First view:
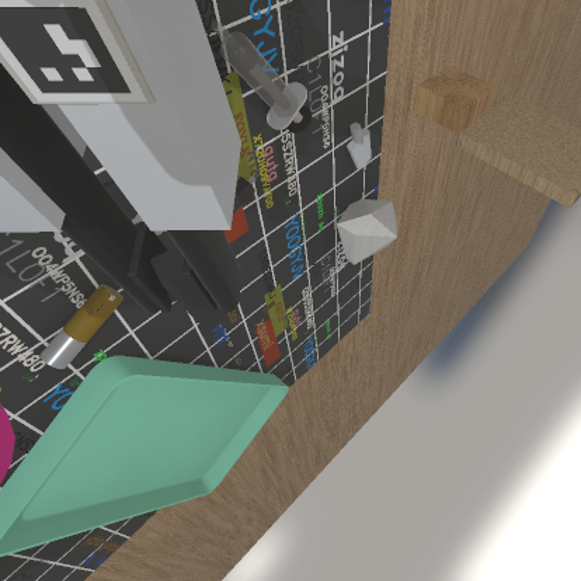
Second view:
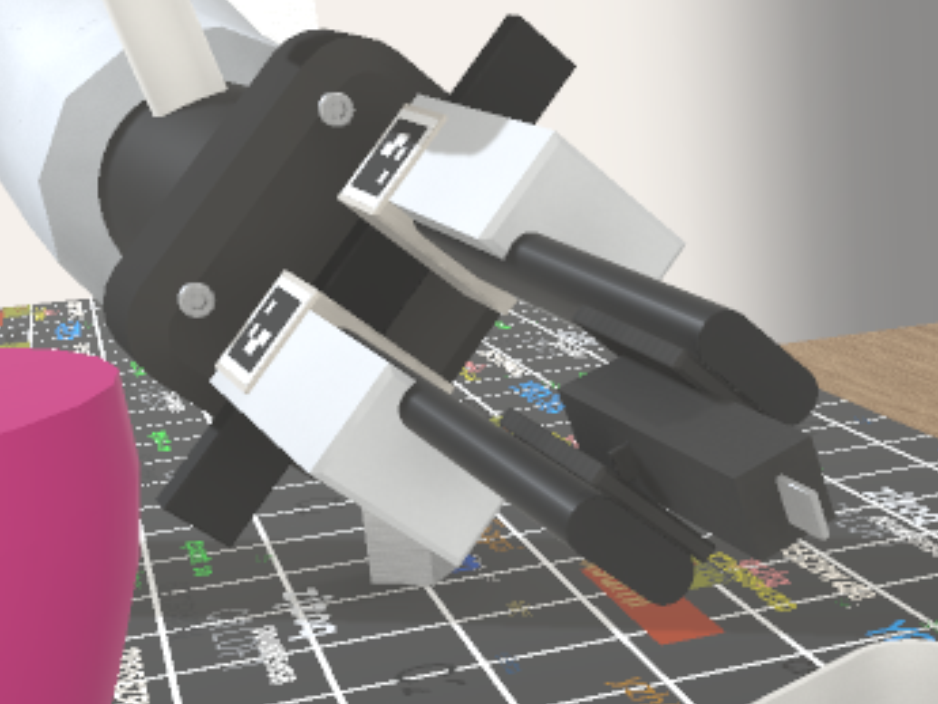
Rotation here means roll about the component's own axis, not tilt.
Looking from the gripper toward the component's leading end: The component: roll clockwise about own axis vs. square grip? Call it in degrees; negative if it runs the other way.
-31
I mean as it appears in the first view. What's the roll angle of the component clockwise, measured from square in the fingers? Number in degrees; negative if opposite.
-31
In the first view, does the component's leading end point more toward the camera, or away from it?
Away
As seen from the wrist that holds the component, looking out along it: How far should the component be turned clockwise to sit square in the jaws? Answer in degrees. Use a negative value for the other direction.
31
